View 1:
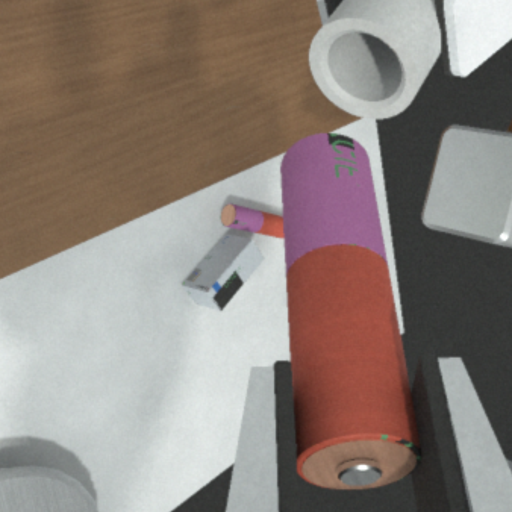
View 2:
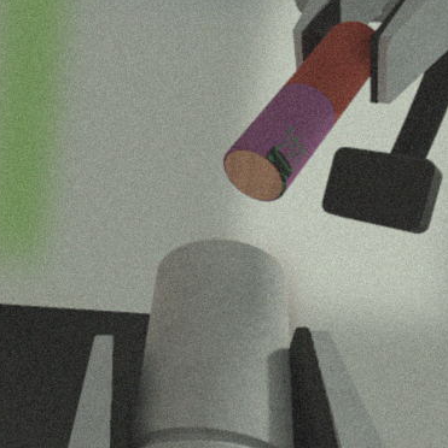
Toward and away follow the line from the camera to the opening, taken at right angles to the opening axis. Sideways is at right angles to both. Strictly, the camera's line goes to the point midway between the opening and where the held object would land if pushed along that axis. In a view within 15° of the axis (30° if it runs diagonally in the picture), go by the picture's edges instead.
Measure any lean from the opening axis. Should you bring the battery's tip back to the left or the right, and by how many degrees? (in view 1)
The right, 25°

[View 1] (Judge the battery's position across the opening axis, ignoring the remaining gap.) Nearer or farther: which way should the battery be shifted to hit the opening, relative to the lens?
Farther

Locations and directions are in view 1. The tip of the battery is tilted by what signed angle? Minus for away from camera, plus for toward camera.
-14°

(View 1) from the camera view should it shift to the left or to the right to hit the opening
to the left

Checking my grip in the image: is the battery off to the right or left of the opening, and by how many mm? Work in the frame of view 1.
Right, 3.8 mm

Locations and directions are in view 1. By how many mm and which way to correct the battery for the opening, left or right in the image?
3.8 mm left
